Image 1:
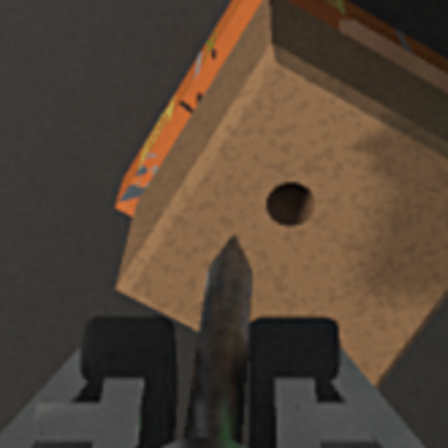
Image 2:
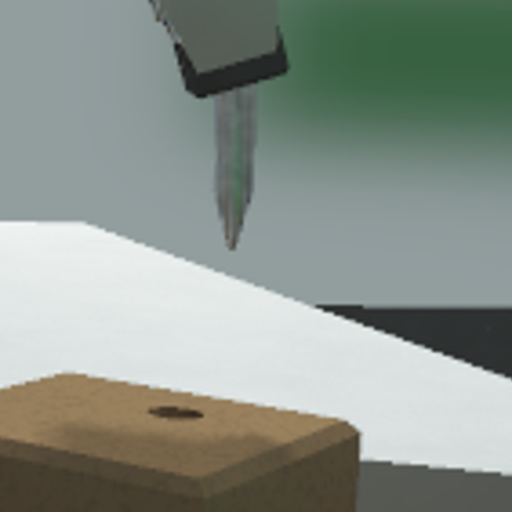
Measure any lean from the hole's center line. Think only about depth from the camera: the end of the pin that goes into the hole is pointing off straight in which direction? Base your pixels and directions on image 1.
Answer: Toward the camera

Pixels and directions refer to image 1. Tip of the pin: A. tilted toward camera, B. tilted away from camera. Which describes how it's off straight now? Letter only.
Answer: A

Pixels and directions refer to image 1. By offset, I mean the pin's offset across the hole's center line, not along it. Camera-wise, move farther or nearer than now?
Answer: Farther

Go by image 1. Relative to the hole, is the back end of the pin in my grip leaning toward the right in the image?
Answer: No

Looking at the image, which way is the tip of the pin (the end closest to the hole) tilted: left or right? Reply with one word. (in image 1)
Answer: right

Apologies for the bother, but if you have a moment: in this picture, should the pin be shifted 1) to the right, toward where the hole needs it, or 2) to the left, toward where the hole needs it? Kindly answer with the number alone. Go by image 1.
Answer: 1

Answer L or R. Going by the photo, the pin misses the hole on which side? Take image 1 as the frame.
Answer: L

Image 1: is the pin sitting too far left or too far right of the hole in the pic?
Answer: too far left
